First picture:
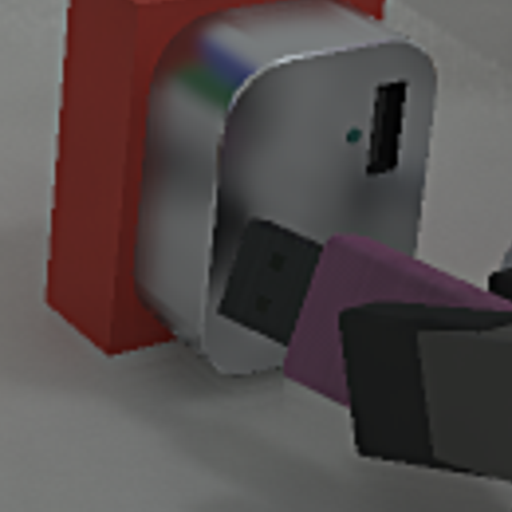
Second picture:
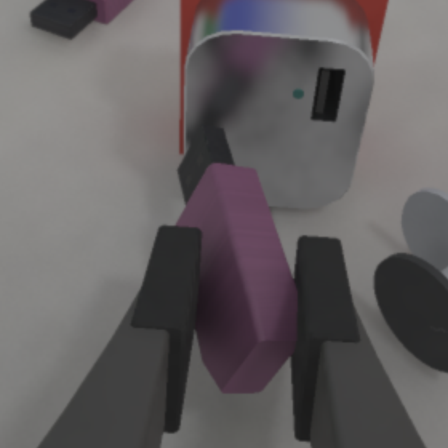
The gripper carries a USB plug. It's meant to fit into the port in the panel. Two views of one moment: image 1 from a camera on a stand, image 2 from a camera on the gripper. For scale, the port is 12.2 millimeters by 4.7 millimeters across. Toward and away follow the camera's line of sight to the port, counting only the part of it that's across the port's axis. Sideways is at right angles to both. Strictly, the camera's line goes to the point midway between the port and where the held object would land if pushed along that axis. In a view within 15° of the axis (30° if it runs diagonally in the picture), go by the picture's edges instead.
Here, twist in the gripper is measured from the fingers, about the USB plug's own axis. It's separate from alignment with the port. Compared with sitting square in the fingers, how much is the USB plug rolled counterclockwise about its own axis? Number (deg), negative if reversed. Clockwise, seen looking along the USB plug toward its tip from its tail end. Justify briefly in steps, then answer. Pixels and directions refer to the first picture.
Across its tip, its midline runs from (225, 313) to (258, 218)
Square in the fingers, that would run from (237, 310) to (247, 221)
So it's rolled about 22° clockwise
Answer: -22

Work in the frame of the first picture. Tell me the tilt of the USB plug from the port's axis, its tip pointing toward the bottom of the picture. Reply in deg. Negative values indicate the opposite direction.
9

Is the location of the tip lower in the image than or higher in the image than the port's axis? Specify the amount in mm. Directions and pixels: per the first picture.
Lower, 23.5 mm

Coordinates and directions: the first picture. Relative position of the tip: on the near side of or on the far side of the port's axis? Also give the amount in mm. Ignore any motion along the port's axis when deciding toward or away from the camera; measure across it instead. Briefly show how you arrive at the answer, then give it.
The first picture: tip at (242, 266), port at (386, 128)
The second picture: tip at (199, 149), port at (327, 95)
Let g be the gap along the axis, d the offset away from the first picture's camera, and s the offset downward in the first picture
s ≈ 23.5 mm
In the first picture it looks -5.6 mm out along the axis: 0.72 g + 0.7 d - 0.03 s = -5.6
In the second picture it looks -23.7 mm across the axis (right is positive): 0.68 d - 0.73 s = -23.7
Solving: g = 2.6 mm, d = -9.6 mm
Answer: Near side, 9.6 mm

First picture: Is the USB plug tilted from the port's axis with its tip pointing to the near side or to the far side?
Near side

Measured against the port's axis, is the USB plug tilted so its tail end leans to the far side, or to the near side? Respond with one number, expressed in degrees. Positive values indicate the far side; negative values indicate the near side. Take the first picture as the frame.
14

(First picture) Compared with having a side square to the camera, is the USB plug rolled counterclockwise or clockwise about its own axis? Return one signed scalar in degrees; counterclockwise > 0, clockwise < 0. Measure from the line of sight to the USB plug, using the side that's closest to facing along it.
11

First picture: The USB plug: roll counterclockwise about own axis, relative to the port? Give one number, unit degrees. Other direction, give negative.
-22

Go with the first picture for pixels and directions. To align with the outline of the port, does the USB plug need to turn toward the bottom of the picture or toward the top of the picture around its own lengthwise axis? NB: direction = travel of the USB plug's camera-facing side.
Down
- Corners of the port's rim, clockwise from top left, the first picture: (376, 85), (407, 79), (396, 170), (365, 176)
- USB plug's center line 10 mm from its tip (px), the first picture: (308, 297)
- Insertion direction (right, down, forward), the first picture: [-0.57, -0.33, 0.76]
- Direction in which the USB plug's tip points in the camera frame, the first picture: [-0.78, -0.30, 0.55]
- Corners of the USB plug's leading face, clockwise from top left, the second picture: (201, 123), (223, 127), (198, 172), (176, 169)
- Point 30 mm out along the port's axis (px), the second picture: (333, 230)
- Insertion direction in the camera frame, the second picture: [0.02, -0.65, 0.76]
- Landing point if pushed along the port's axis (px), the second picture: (201, 139)
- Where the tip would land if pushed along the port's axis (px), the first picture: (229, 256)

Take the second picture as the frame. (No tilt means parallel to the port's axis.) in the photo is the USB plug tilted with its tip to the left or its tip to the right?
left
